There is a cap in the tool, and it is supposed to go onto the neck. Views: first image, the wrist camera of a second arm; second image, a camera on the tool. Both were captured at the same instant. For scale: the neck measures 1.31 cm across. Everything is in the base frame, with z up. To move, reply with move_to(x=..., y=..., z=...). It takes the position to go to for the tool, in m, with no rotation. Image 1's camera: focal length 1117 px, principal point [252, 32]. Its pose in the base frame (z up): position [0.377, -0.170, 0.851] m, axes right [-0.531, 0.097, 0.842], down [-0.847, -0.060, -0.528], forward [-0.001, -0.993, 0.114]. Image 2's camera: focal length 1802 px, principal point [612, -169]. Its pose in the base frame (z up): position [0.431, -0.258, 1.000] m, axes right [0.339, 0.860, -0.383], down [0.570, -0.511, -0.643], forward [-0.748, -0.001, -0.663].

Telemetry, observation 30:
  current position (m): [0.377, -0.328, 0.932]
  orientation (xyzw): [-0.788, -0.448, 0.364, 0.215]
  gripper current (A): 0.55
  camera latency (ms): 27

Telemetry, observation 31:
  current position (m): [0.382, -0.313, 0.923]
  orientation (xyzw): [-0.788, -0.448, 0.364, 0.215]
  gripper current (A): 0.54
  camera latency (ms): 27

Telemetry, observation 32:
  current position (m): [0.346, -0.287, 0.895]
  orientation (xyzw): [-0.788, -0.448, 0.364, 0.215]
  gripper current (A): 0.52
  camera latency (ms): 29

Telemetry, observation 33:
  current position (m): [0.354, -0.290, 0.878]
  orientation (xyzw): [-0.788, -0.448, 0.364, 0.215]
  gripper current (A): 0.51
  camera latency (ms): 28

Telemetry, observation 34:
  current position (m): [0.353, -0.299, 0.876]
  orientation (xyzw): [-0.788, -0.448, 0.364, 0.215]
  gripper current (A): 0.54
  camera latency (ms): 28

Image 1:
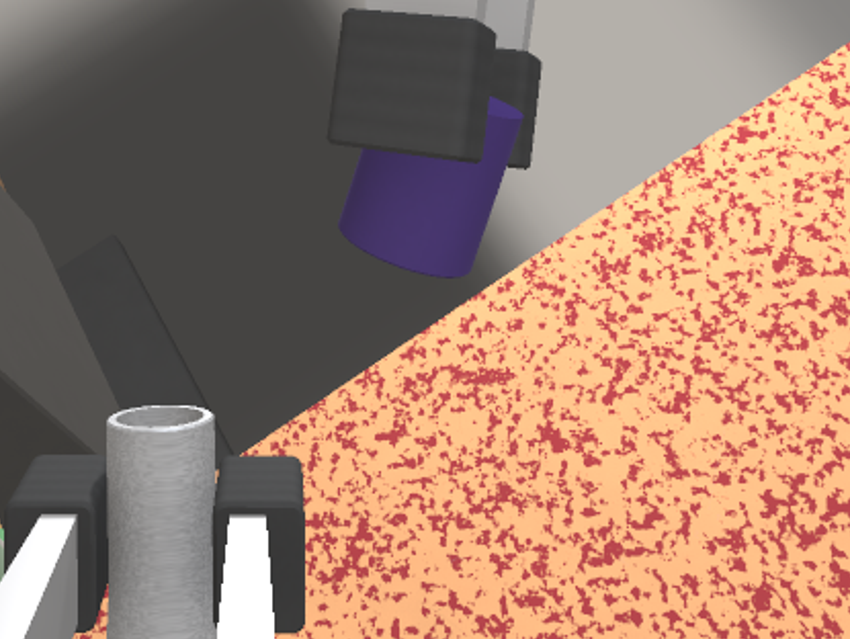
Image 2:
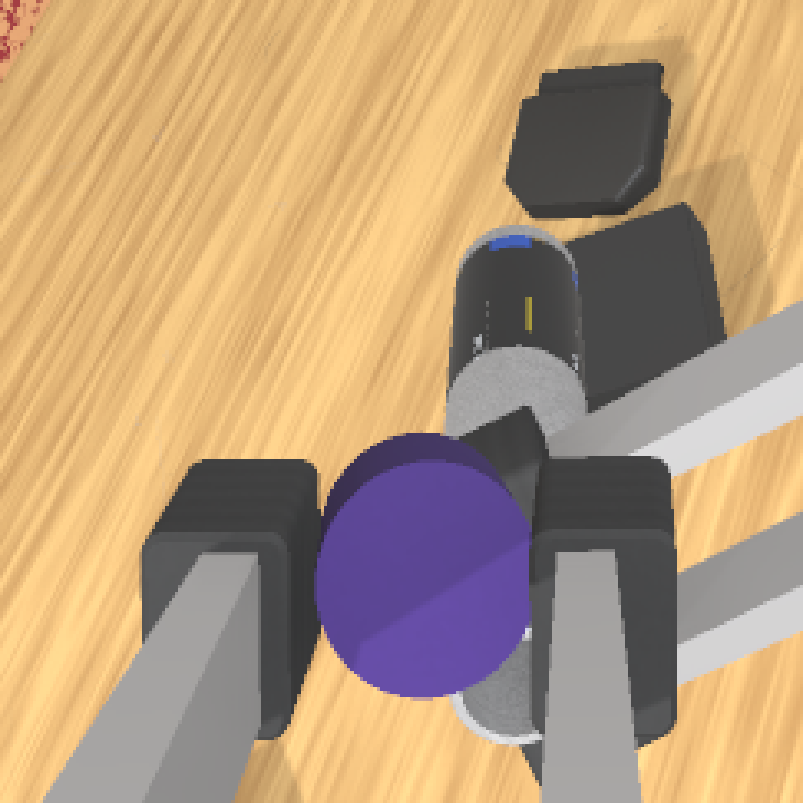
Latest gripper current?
0.54 A
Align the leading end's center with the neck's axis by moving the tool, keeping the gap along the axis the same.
move_to(x=0.368, y=-0.307, z=0.851)
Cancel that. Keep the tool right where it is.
move_to(x=0.353, y=-0.299, z=0.876)
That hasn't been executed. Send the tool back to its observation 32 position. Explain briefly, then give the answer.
Now at [0.353, -0.299, 0.876]
Move by [-0.007, 0.012, 0.019]
x: 0.353 - 0.007 = 0.346
y: -0.299 + 0.012 = -0.287
z: 0.876 + 0.019 = 0.895
So: move_to(x=0.346, y=-0.287, z=0.895)
